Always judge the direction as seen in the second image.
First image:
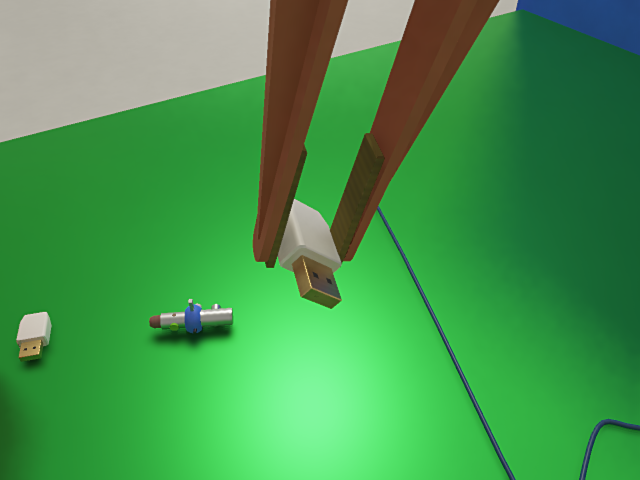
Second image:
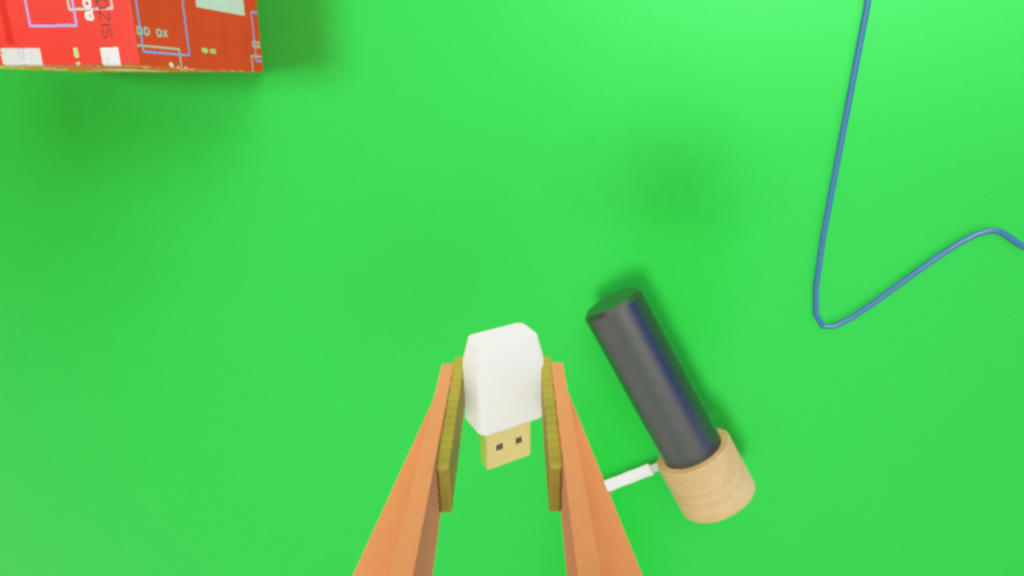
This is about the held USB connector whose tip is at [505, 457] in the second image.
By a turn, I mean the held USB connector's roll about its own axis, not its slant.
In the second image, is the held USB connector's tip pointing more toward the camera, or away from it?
away

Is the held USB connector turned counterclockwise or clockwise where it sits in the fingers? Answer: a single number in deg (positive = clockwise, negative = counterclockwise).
-29
